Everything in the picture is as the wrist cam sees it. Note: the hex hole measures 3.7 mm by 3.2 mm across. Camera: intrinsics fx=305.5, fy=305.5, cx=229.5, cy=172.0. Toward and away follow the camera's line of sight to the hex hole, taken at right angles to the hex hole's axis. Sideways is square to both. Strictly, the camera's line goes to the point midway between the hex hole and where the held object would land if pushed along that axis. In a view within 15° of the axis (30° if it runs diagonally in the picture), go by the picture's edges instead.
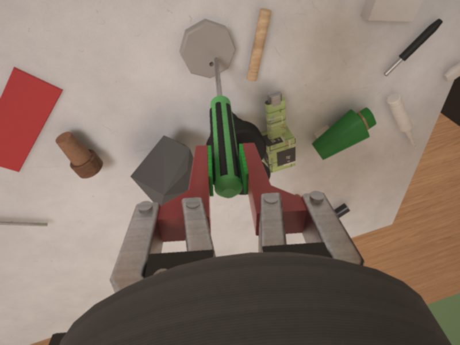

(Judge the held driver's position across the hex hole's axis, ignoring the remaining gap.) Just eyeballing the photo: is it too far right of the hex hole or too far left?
It's too far right.

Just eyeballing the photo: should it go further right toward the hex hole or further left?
It should go further left.

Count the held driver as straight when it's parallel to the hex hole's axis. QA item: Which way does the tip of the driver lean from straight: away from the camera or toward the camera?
The tip leans 5° away from the camera.

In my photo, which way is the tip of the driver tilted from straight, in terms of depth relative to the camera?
Away from the camera

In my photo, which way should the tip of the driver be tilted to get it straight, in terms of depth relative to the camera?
Toward the camera

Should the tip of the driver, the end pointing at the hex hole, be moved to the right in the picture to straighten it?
No

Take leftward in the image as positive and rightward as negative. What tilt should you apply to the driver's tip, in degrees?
10°

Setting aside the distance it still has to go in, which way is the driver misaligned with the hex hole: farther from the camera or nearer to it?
Nearer

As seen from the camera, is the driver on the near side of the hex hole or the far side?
near

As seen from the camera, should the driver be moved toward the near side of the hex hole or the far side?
far
